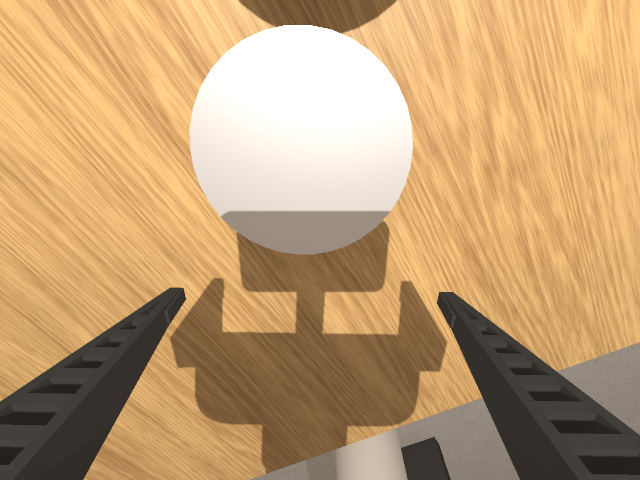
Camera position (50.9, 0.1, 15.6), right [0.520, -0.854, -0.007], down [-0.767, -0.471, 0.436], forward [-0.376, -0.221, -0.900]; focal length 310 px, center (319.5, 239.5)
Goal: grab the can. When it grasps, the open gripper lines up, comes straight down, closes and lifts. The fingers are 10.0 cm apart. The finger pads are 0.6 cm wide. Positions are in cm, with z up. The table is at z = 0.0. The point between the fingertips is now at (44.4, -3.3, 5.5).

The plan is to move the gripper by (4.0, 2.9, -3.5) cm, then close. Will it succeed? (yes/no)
yes

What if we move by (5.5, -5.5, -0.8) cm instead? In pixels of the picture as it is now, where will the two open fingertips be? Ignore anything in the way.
(376, 244) and (630, 247)

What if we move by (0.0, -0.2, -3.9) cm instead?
(219, 250) and (415, 253)
